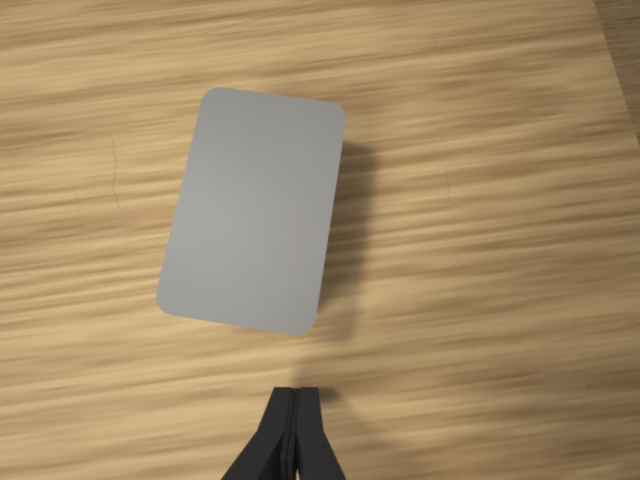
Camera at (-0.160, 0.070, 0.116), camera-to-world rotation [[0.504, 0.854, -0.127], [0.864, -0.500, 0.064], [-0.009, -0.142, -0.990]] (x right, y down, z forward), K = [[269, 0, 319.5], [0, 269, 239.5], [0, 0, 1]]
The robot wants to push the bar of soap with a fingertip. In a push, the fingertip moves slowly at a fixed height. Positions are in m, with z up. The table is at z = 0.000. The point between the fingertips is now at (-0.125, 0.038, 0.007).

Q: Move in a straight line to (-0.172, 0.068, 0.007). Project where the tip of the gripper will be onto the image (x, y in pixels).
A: (303, 255)

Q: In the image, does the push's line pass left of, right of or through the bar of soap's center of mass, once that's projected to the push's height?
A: Right of it

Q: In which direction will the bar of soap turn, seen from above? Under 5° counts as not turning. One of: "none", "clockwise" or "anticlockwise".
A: anticlockwise

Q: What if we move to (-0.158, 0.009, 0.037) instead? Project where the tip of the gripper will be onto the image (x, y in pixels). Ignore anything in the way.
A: (133, 399)
